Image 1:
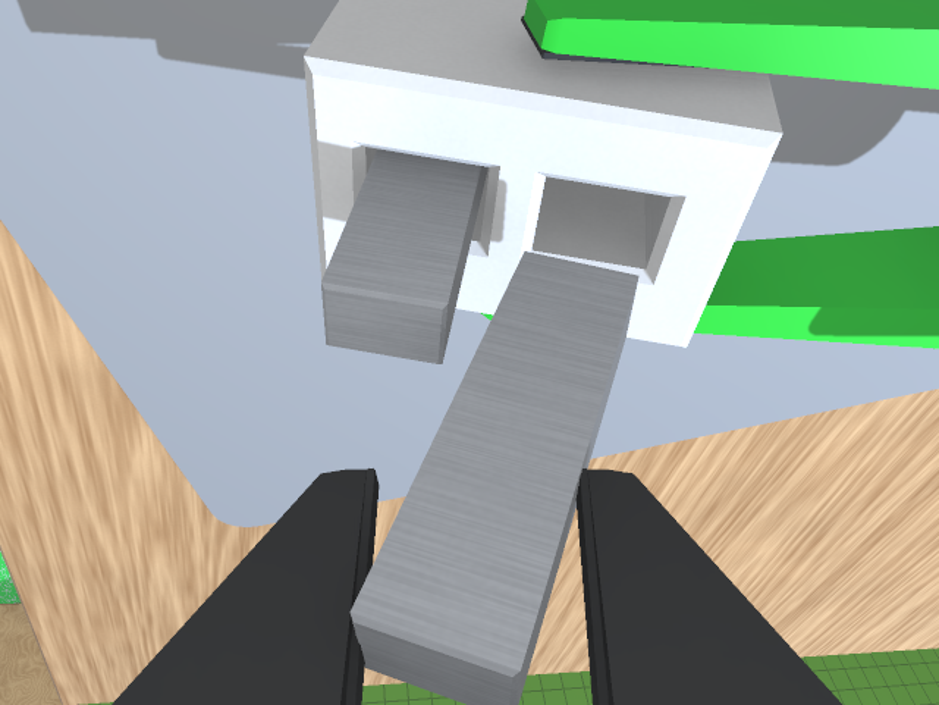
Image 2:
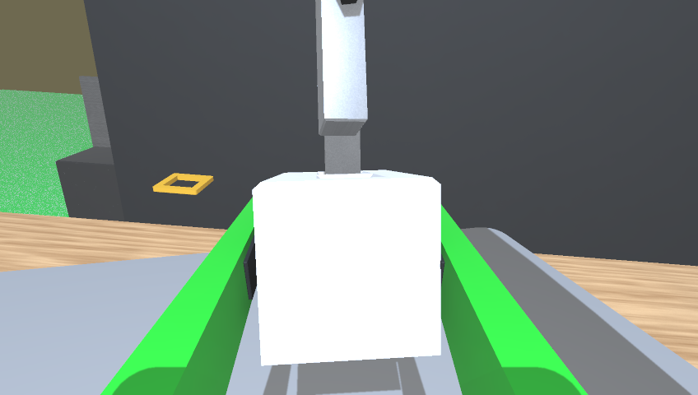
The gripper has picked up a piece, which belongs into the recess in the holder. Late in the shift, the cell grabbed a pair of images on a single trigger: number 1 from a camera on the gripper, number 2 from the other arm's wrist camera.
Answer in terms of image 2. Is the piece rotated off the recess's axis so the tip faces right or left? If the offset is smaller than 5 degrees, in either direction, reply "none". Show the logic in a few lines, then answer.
Tip at (341, 129)
30 mm back along its center line: (338, 24)
If it were straight, that would be at (338, 14)
The difference has a component of 0.6 px left
At about 3.67 px/mm, that's 0.6 / 3.67 = 0.2 mm
Its back end leans asin(0.2 / 30) = 0° that way
So: none
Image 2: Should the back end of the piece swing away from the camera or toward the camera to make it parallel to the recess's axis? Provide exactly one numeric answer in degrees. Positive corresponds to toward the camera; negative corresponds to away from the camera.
11
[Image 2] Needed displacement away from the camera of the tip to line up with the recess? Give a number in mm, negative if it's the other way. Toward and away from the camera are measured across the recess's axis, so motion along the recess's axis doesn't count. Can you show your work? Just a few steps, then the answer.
Image 2: tip at (341, 129), recess at (347, 175)
Image 1: tip at (577, 292), recess at (597, 231)
Let g be the gap along the axis, d the offset away from image 2's camera, and s the offset to the right in image 2
s ≈ -1.4 mm
In image 2 it looks 12.8 mm out along the axis: 1.0 g + 0.04 d = 12.8
In image 1 it looks -2.3 mm across the axis (right is positive): -0.97 d + 0.24 s = -2.3
Solving: g = 12.7 mm, d = 2.0 mm
So: -2.0
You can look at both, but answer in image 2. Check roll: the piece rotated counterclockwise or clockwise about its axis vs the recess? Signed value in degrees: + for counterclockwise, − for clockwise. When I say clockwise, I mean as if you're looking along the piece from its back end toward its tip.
5
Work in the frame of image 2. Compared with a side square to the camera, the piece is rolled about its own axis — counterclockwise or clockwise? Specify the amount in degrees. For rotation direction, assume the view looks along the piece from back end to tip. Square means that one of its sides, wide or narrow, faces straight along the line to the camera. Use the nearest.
Counterclockwise, 9 degrees
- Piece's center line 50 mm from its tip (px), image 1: (453, 618)
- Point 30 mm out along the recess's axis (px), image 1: (589, 382)
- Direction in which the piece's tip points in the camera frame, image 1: [0.32, -0.68, 0.66]
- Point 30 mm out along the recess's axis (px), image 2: (345, 61)
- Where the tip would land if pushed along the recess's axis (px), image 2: (342, 175)
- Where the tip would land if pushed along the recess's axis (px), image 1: (581, 235)
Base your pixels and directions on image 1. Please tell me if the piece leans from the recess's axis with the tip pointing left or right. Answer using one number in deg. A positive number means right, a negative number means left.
11
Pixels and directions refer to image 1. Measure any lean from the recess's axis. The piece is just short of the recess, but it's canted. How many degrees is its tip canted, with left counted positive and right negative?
-11°
